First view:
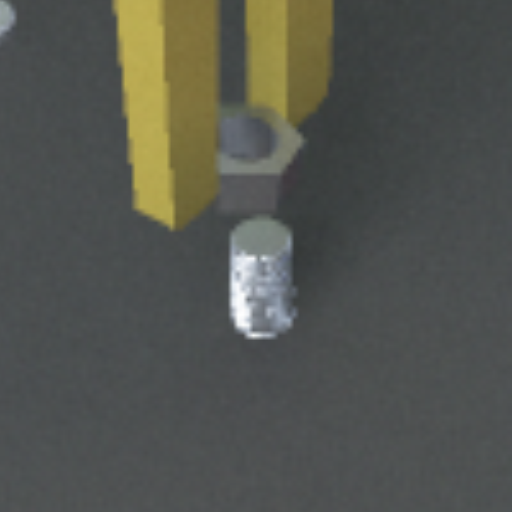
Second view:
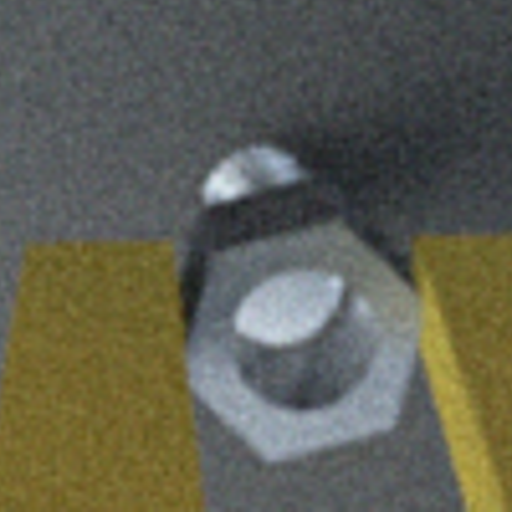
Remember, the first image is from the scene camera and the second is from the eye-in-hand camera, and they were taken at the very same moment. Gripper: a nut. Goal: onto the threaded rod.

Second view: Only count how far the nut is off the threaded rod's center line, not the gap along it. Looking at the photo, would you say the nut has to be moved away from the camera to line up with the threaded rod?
Yes

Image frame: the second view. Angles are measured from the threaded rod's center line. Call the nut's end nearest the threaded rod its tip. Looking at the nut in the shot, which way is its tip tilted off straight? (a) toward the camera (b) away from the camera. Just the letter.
a

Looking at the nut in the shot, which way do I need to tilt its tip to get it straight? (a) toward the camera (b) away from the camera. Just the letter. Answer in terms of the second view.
b

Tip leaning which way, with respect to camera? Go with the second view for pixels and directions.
Toward the camera.
